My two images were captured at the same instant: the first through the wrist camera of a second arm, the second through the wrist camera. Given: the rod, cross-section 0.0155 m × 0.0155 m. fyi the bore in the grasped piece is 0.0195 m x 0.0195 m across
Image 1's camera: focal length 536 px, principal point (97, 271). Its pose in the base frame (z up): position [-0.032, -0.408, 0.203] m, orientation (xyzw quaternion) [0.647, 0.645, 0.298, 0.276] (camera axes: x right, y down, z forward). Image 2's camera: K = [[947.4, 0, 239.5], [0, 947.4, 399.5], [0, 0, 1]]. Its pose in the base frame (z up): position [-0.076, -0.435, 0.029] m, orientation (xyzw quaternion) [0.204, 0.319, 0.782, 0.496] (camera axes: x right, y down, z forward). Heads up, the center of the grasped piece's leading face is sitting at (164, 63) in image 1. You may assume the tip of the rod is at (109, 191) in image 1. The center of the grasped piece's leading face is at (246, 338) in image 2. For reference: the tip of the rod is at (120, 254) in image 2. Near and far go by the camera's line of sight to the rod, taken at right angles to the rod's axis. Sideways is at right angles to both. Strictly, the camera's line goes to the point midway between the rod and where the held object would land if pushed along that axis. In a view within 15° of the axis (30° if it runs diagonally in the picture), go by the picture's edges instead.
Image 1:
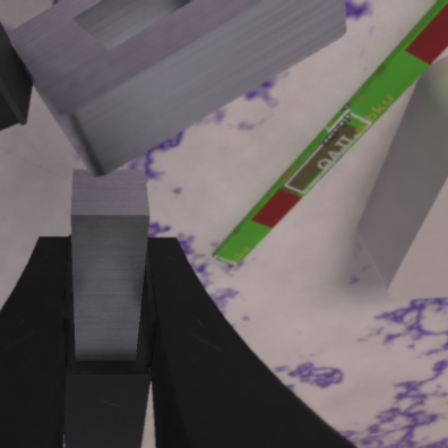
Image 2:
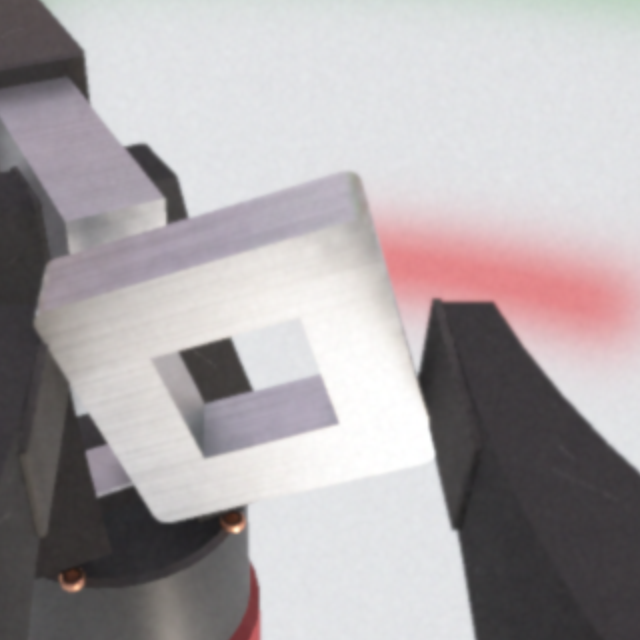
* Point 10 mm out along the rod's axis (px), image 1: (110, 148)
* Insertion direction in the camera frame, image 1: [-0.01, 0.71, 0.71]
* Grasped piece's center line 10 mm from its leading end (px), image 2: (248, 387)
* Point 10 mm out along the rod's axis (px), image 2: (143, 288)
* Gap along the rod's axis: 27 mm
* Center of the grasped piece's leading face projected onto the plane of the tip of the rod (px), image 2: (172, 241)
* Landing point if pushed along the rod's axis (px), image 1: (151, 191)
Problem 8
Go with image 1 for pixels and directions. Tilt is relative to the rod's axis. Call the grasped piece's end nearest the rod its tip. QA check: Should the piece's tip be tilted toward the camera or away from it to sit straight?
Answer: The tip should be tilted 4° toward the camera.
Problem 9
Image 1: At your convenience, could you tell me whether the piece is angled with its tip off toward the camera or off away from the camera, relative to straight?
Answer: Away
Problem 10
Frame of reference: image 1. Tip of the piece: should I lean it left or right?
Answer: Left.
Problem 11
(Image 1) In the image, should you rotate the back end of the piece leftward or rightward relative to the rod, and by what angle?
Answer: Rightward, 24°
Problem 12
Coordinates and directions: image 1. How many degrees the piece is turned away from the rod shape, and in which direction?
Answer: 19° counterclockwise
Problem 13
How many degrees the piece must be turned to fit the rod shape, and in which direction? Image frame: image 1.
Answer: 19° clockwise
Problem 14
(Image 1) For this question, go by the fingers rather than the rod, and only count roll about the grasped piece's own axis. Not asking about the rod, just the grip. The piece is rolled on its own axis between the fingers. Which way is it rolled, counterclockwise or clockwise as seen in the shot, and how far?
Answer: Counterclockwise, 19°
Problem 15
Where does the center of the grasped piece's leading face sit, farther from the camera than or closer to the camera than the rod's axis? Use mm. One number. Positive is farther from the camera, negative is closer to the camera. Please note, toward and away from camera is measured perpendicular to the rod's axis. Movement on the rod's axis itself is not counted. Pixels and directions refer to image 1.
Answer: 1
